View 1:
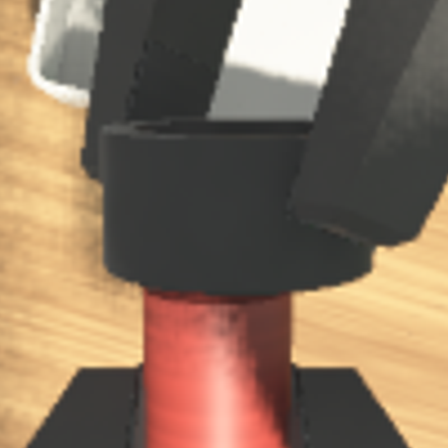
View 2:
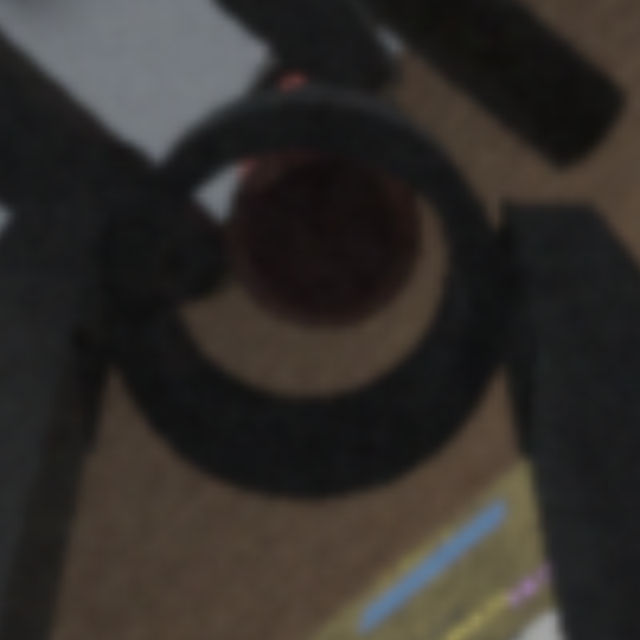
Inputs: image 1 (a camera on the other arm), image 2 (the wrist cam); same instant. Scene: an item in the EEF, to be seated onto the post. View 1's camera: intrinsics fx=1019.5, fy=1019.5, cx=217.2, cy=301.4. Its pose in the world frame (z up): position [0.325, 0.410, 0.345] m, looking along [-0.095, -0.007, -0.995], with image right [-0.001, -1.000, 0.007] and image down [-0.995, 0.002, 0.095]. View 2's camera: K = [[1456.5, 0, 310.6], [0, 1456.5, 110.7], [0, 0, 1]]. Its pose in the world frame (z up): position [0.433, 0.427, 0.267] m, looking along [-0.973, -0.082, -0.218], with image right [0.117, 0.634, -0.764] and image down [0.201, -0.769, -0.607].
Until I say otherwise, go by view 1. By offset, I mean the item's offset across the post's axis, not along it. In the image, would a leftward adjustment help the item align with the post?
Yes

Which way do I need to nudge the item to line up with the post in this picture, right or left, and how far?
Left, 2.3 mm

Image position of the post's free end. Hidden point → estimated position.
(217, 269)

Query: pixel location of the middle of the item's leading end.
(238, 264)

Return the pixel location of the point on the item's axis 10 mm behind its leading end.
(239, 174)

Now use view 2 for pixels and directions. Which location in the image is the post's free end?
(323, 237)

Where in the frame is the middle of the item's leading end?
(307, 261)

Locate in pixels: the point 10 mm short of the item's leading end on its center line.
(307, 289)

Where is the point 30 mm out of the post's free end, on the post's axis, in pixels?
(328, 330)

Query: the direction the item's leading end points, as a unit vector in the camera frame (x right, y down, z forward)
[0.00, -0.11, 0.99]

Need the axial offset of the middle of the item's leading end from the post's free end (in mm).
0.6

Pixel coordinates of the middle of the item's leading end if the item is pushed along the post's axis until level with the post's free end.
(307, 260)

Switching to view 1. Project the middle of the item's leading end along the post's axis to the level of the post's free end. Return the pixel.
(238, 269)

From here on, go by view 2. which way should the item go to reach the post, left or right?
right
